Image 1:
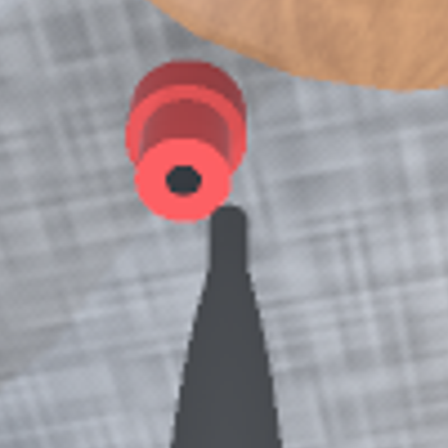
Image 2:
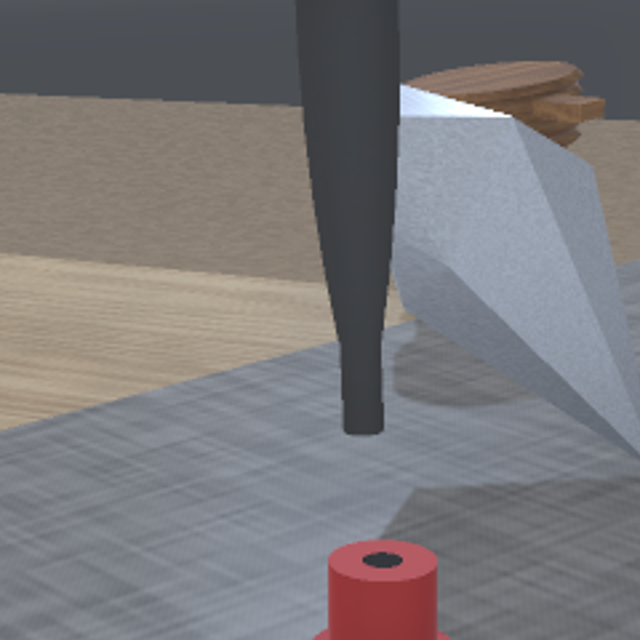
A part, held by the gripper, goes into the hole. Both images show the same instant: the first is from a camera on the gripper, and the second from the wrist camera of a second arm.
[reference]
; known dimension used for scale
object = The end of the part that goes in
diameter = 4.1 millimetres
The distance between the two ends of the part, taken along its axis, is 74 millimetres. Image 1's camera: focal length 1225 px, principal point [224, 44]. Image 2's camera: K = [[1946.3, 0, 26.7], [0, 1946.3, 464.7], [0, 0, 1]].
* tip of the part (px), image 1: [228, 219]
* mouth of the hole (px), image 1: [183, 180]
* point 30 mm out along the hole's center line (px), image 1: [173, 334]
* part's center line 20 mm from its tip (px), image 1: [227, 351]
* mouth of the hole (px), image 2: [382, 560]
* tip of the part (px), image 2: [363, 431]
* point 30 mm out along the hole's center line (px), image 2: [383, 290]
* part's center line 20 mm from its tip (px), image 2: [355, 236]
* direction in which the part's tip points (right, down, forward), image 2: [0.08, 0.96, 0.26]
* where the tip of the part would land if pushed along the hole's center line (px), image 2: [363, 587]
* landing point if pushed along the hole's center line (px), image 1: [228, 142]

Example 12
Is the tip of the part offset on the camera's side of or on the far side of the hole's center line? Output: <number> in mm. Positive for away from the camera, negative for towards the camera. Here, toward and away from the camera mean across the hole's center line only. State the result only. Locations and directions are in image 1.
-5.4

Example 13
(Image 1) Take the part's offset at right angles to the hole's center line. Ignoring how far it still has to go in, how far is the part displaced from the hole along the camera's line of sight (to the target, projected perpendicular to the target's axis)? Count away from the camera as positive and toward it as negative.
-5.4 mm

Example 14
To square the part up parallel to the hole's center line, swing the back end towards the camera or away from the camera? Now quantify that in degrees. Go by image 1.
5° towards

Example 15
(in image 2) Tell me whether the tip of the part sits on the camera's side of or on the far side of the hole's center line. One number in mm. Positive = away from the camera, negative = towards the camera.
-7.3

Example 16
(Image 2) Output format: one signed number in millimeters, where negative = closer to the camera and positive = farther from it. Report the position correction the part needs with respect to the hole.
7.3

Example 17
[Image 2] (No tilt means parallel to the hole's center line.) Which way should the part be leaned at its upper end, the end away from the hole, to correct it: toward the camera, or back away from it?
Toward the camera

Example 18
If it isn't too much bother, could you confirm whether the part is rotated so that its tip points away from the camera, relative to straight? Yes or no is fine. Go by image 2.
No
